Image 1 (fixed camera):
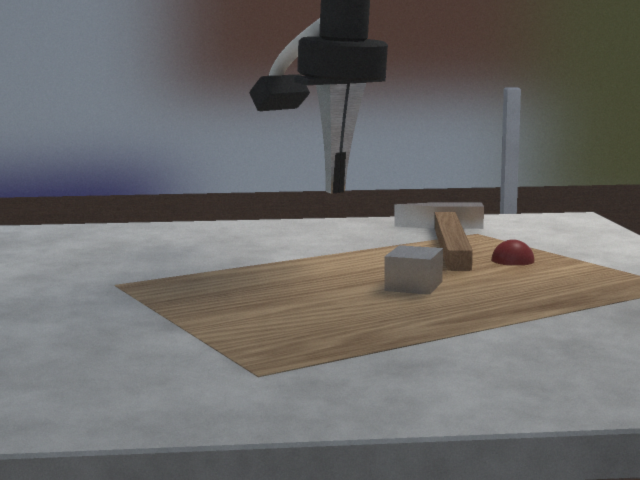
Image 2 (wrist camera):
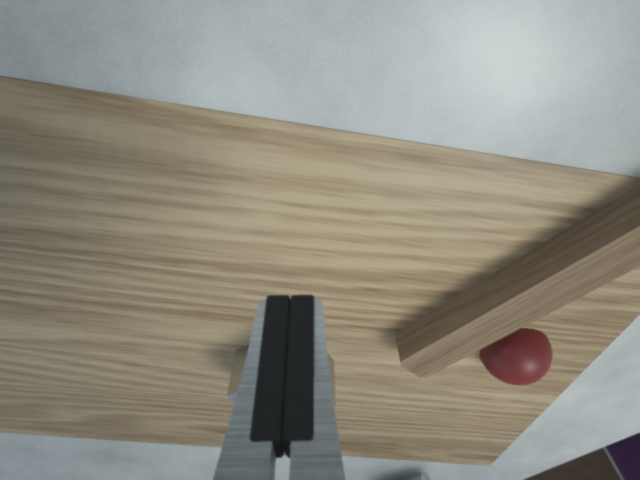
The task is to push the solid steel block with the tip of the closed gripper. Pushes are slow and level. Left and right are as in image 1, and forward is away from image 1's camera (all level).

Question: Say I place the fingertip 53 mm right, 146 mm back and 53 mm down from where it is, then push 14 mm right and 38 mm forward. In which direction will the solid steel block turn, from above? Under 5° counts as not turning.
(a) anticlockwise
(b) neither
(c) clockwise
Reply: a
